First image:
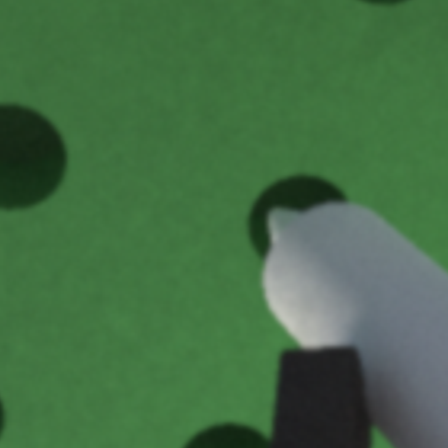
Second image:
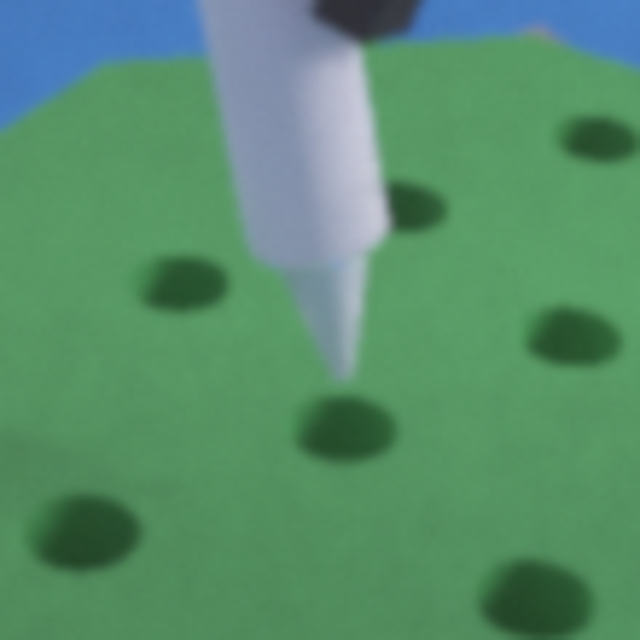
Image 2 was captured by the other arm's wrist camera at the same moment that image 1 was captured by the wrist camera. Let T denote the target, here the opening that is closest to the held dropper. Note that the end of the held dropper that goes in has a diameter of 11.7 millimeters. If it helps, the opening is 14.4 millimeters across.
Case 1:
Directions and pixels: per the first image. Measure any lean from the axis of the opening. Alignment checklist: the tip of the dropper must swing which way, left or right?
right
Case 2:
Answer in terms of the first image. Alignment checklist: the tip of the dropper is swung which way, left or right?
left
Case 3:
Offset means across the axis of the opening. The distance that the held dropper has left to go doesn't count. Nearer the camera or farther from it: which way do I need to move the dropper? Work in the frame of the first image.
Farther from it.
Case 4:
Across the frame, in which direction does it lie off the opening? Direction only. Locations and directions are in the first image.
left
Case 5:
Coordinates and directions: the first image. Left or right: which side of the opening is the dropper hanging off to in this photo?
left
